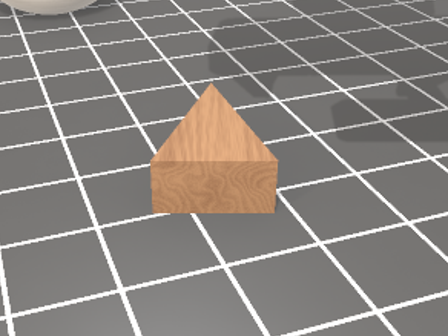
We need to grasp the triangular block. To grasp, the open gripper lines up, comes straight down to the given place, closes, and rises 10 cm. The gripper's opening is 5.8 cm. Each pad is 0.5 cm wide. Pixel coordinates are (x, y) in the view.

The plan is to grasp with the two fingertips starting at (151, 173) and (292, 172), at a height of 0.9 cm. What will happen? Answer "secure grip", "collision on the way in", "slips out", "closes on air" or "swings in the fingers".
secure grip
